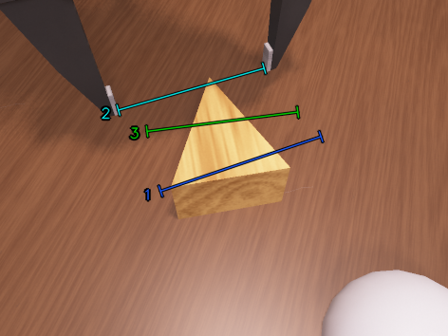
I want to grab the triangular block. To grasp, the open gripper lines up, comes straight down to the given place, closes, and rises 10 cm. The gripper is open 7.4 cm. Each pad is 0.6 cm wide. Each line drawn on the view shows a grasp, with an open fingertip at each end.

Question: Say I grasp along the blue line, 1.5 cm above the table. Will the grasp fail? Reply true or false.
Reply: false
